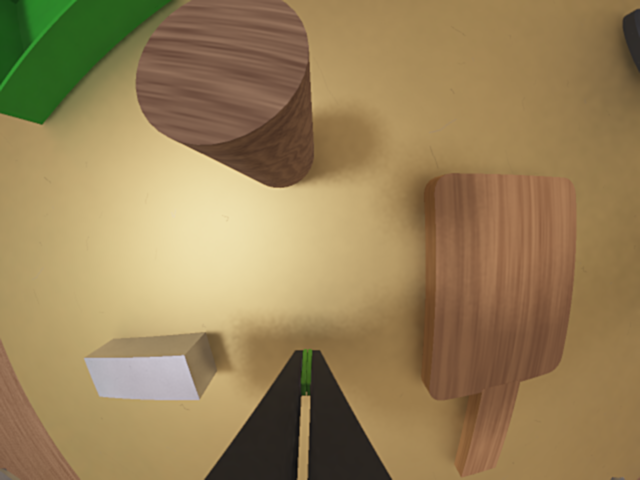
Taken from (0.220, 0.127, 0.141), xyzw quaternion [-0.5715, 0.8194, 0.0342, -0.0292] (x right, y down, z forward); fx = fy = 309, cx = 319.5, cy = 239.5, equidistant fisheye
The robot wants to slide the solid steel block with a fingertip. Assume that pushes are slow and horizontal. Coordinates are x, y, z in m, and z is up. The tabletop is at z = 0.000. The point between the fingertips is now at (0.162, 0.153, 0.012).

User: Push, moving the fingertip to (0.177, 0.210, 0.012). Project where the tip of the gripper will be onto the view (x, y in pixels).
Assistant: (188, 358)

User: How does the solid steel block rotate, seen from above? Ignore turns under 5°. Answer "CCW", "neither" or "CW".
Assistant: neither
